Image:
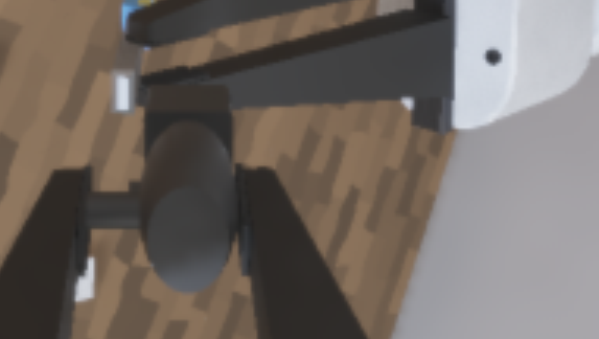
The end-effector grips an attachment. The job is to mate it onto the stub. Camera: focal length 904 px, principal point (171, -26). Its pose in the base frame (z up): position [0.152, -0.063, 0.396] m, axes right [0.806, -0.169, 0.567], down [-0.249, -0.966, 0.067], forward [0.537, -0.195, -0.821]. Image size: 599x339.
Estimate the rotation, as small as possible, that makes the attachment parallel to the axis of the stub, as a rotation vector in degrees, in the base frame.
[-1, 1, 0]
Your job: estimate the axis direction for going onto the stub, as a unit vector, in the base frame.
[0.57, -0.05, -0.82]
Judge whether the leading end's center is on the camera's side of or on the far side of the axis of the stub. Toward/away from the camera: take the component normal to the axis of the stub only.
far side
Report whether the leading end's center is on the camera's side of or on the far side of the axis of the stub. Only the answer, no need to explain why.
far side
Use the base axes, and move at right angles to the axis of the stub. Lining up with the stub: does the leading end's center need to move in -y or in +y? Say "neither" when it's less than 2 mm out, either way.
+y
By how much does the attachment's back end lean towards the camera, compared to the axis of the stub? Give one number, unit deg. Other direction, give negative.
-1
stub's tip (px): (123, 93)
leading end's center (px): (188, 134)
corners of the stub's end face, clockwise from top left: (117, 77), (128, 77), (128, 110), (117, 109)
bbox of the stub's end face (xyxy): [117, 77, 128, 110]
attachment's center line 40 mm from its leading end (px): (188, 219)
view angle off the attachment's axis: 20°
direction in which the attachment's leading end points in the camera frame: [0.02, -0.17, 0.99]
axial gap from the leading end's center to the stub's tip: 1.0 mm
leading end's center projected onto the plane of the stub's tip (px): (188, 132)
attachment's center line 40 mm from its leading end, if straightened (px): (192, 215)
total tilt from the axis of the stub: 1°
